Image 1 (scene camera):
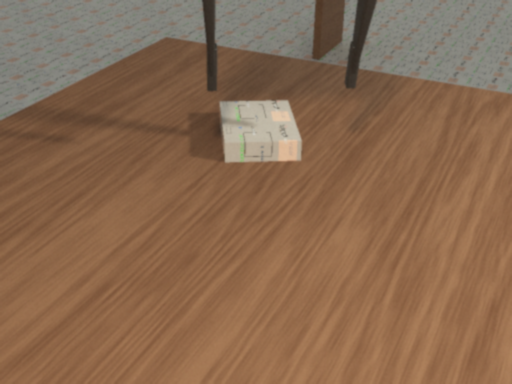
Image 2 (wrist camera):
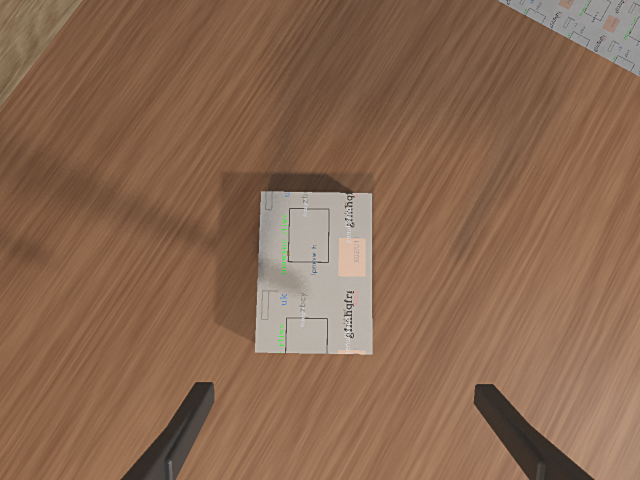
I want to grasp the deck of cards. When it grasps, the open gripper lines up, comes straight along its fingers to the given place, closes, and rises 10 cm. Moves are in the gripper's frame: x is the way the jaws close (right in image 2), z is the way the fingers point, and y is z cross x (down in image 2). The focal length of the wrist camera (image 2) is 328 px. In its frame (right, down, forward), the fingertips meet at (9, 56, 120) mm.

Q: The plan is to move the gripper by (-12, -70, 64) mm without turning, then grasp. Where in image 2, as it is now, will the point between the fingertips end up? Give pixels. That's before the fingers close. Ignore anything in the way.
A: (314, 197)

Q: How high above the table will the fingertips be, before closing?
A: 20 mm

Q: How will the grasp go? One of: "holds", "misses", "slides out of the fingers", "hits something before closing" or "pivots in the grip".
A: misses

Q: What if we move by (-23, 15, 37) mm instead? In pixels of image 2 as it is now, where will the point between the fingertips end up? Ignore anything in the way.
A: (290, 375)

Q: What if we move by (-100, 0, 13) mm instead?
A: (95, 371)

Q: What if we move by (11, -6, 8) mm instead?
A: (370, 365)
